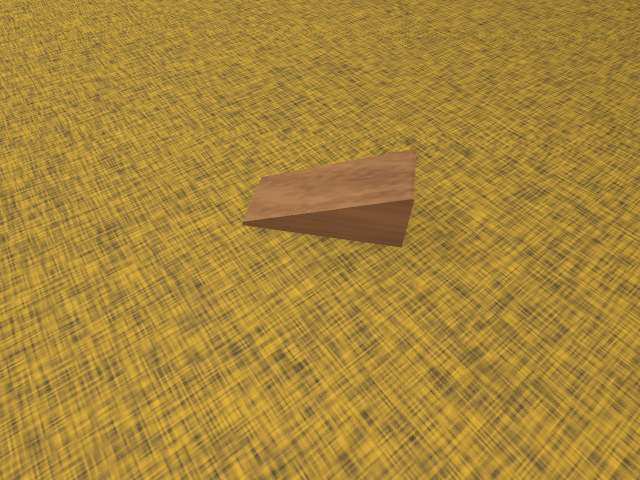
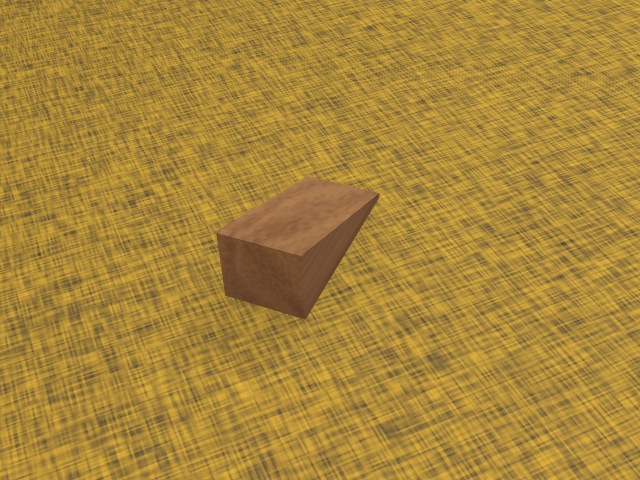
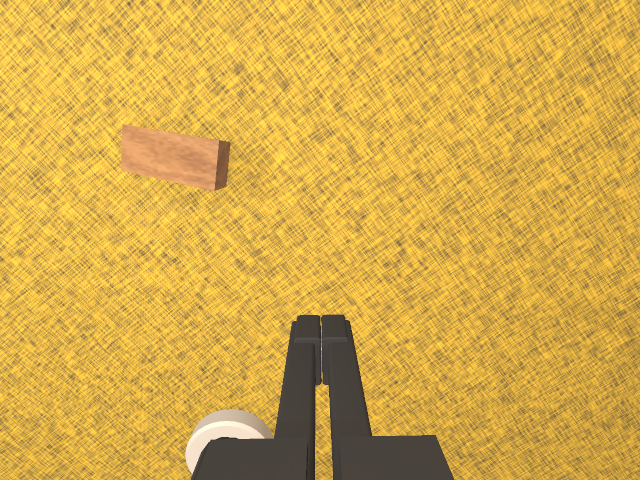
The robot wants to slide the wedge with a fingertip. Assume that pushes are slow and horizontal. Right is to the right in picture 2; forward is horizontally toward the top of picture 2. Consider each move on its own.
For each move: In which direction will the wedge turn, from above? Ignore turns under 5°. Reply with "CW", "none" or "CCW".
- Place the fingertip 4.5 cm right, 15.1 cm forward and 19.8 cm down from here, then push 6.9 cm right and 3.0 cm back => CW
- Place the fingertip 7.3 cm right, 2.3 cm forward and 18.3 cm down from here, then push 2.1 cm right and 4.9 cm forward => CCW
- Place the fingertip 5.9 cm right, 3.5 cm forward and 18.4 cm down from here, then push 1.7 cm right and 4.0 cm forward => none
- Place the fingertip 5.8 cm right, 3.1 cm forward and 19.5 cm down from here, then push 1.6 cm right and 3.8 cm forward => none
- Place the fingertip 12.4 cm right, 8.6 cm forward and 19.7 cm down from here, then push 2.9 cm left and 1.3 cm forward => CCW
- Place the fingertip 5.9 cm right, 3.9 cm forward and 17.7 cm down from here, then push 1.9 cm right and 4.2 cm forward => none
